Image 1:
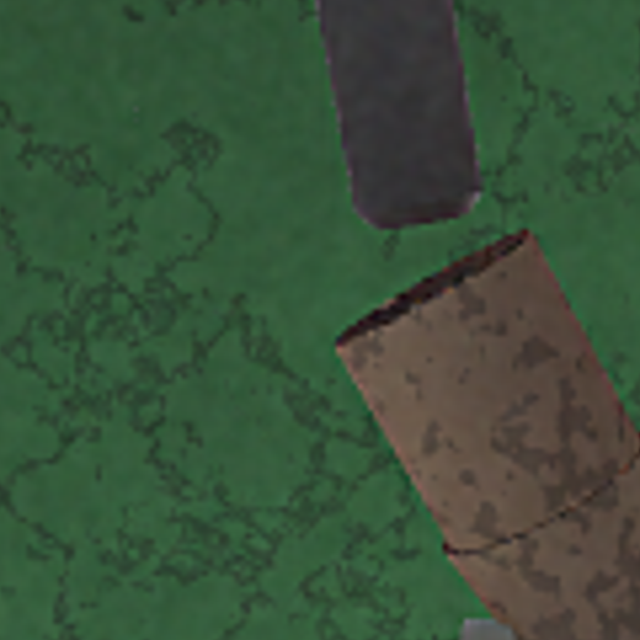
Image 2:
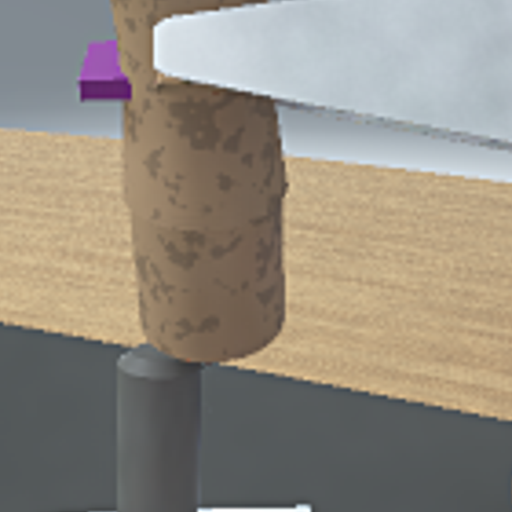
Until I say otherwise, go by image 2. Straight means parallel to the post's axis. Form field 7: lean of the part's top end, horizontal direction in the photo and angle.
Left, 3°
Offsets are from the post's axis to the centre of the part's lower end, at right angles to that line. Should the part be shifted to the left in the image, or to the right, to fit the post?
It should be shifted to the left.
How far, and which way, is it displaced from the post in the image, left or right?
7 mm right
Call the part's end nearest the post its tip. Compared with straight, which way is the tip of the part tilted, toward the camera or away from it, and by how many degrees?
Away from the camera, 19°
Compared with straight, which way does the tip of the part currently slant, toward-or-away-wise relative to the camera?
Away from the camera
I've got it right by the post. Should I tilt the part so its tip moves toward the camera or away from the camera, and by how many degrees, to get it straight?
Tip toward the camera, 19°
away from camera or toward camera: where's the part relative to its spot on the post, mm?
toward camera, 1 mm
